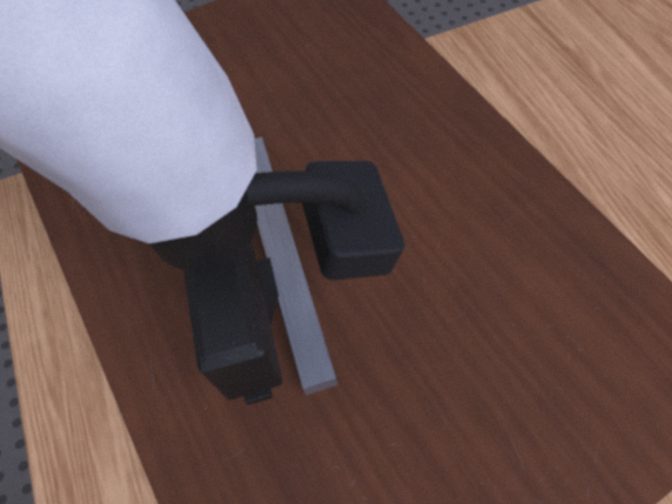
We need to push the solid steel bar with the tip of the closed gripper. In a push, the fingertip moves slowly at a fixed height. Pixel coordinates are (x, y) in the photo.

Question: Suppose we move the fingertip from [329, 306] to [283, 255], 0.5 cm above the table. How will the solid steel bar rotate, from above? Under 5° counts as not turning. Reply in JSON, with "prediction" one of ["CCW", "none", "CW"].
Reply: {"prediction": "CW"}
